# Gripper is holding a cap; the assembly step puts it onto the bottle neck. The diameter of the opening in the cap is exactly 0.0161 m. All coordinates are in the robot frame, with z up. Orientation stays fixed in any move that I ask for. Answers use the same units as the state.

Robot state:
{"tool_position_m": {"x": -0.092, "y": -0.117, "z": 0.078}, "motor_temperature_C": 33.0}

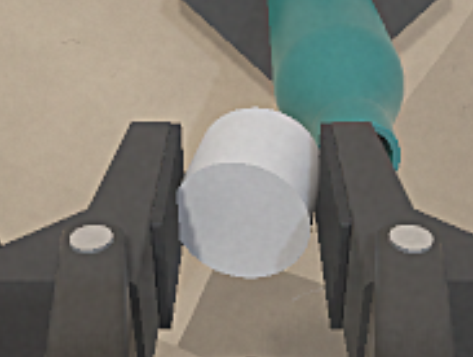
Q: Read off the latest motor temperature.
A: 33.0 C

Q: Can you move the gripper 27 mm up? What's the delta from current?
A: {"x": 0.000, "y": 0.000, "z": 0.027}
